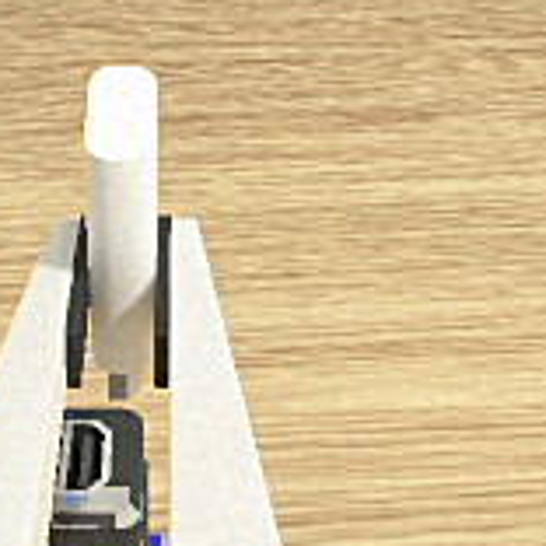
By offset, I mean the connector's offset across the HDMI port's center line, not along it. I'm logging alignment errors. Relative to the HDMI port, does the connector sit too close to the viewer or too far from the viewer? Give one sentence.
It sits too far from the viewer.
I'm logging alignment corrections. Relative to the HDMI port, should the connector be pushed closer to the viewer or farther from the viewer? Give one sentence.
It should be pushed closer to the viewer.
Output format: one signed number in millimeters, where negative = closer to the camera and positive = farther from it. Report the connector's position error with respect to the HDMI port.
8
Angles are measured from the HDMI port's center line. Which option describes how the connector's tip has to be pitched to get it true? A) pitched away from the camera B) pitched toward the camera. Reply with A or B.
B
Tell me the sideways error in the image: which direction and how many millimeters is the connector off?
Right, 6 mm
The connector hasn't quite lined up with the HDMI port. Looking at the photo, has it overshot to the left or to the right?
It has overshot to the right.
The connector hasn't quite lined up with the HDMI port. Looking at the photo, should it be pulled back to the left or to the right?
It should be pulled back to the left.
